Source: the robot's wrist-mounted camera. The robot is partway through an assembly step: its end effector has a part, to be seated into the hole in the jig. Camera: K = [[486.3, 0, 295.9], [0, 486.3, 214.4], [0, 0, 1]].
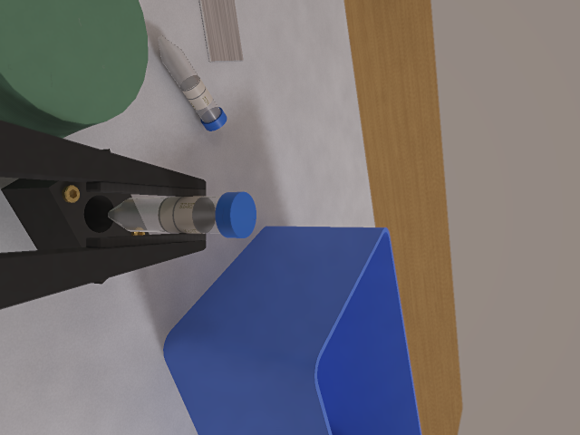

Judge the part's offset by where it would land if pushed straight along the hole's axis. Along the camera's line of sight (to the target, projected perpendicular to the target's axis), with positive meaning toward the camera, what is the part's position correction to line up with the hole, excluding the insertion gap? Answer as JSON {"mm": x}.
{"mm": -4.4}

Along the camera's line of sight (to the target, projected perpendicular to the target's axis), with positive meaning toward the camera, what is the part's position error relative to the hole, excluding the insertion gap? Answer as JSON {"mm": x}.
{"mm": 4.4}
